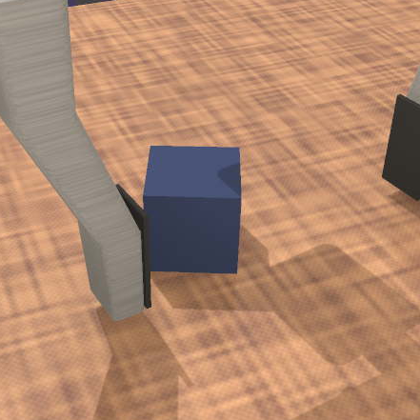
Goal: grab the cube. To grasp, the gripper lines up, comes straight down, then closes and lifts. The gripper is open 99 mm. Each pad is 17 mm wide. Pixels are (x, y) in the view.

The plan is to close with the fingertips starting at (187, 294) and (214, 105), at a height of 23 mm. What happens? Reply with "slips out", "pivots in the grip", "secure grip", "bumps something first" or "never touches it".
secure grip
